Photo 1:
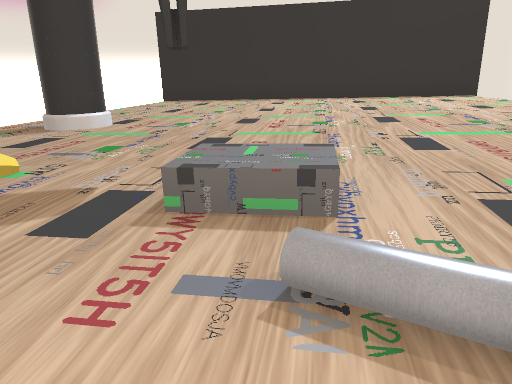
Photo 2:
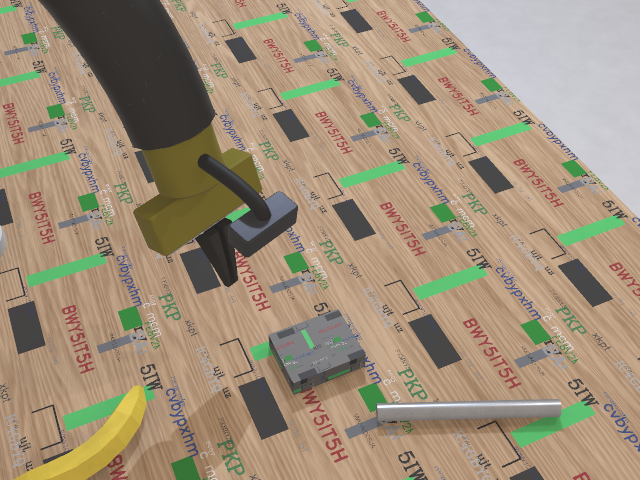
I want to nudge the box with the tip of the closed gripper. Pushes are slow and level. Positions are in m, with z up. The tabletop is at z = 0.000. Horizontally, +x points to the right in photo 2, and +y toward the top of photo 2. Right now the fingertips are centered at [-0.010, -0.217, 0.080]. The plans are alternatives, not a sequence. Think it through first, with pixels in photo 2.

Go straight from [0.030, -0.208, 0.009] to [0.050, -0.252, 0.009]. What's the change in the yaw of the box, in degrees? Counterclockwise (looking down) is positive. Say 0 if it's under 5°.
Center of mass: [316, 350]
Path: [274, 319] to [292, 353]
Looking along the push, its line passes 0.024 m right of the center of mass.
Pushing on the right turns it counterclockwise.
Answer: 24

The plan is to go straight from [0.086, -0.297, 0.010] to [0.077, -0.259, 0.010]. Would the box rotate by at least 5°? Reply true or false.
Center of mass: [316, 350]
Path: [327, 391] to [318, 359]
The line of the push goes through the center of mass.
That leaves almost no lever to turn it.
Answer: false

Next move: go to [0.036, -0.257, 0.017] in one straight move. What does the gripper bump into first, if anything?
Path of the gripper's tip: [231, 283] to [278, 352]
Height above the table: 0.080 m to 0.017 m
After 0.080 m, a finger hits the box at [274, 345].
Answer: The box

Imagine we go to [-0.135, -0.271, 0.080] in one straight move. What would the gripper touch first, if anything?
Path of the gripper's tip: [231, 283] to [95, 327]
Height above the table: 0.080 m to 0.080 m
Nothing is in the way.
Answer: Nothing

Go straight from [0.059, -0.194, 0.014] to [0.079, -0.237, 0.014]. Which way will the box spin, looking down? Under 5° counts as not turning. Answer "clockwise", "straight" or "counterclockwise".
Center of mass: [316, 350]
Path: [301, 306] to [320, 338]
Looking along the push, its line passes 0.009 m left of the center of mass.
Pushing on the left turns it clockwise.
Answer: clockwise

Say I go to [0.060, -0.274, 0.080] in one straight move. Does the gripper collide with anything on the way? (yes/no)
Path of the gripper's tip: [231, 283] to [300, 331]
Height above the table: 0.080 m to 0.080 m
Nothing is in the way.
Answer: no
